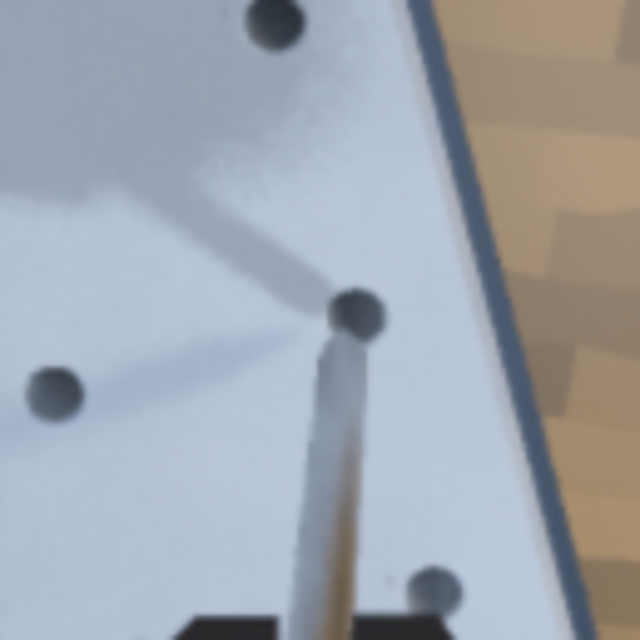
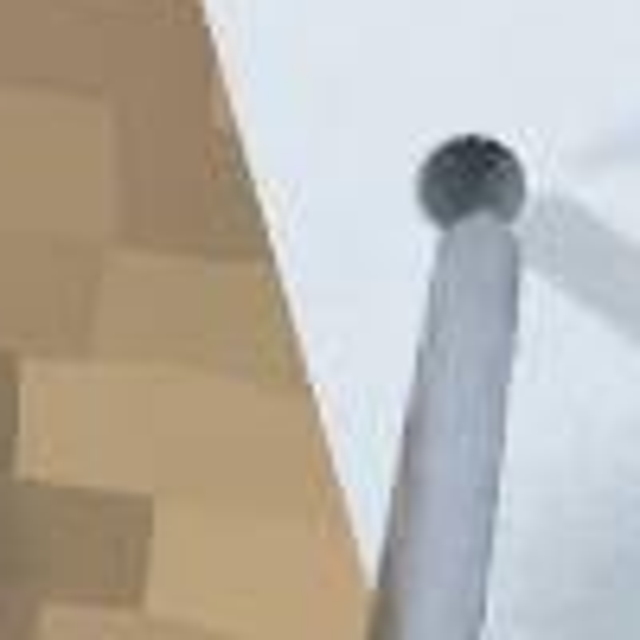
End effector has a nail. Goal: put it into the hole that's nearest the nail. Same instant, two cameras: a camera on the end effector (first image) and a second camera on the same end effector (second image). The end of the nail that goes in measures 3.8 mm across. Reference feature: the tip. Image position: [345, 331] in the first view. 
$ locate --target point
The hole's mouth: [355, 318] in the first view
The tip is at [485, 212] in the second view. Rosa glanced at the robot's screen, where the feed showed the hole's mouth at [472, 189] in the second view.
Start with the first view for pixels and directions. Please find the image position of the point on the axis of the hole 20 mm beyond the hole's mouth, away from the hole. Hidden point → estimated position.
[350, 421]
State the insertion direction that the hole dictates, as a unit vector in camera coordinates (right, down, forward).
[-0.05, -0.18, 0.98]
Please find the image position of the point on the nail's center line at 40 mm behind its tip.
[324, 586]
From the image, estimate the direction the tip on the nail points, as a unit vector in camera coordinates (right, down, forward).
[-0.05, -0.18, 0.98]
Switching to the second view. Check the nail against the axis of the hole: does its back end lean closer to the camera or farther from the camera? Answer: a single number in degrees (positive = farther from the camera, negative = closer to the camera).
-0.1
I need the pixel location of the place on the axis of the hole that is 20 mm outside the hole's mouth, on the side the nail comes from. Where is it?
[441, 369]
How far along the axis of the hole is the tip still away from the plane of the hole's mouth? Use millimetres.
2.9 mm
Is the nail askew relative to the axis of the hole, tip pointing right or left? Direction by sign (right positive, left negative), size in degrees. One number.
-0.4
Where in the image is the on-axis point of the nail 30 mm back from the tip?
[441, 517]
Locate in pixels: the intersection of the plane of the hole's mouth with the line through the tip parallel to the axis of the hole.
[489, 189]
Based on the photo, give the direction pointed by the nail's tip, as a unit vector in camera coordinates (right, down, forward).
[-0.01, -0.17, 0.99]
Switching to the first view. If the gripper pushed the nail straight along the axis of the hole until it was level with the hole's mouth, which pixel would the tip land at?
[346, 318]
